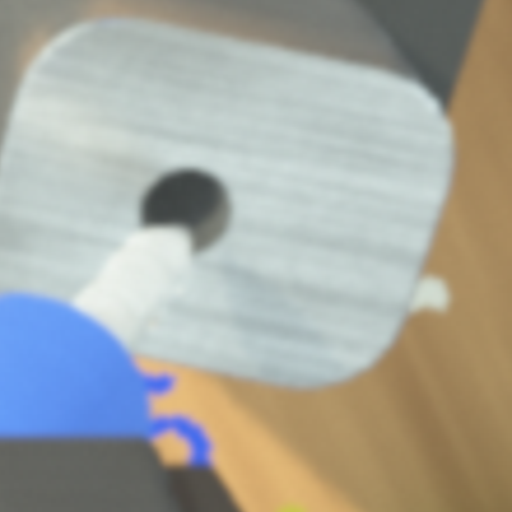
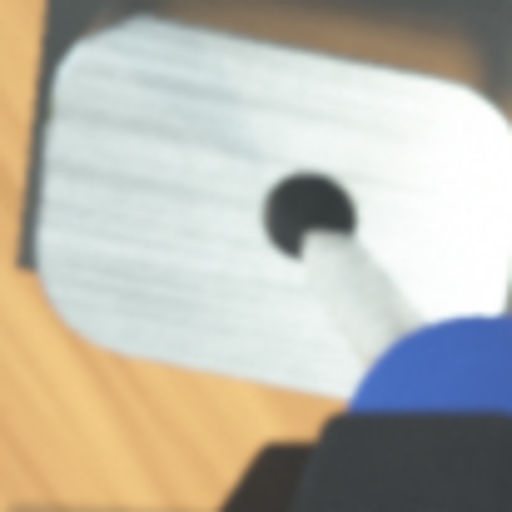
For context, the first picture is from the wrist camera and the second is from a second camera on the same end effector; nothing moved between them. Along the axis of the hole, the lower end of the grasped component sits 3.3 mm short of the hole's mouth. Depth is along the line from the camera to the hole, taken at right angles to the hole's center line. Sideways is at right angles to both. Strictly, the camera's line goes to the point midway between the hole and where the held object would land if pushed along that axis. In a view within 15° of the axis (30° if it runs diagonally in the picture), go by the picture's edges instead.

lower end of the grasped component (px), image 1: (183, 230)
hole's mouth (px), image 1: (185, 212)
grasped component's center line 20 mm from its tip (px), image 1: (94, 337)
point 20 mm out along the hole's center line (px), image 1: (232, 324)
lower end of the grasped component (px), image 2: (311, 235)
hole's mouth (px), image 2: (309, 218)
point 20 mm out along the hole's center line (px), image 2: (257, 342)
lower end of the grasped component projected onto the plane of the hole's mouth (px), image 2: (318, 216)
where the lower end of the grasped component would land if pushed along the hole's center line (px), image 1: (176, 213)
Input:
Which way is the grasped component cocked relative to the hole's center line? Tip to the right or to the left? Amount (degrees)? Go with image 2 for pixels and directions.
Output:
left, 20°
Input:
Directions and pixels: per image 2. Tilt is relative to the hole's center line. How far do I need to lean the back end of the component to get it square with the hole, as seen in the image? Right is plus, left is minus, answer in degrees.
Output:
-20°
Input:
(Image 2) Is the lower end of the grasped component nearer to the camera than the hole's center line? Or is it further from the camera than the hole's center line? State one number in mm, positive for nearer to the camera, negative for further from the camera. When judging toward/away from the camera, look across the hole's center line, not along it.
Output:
0
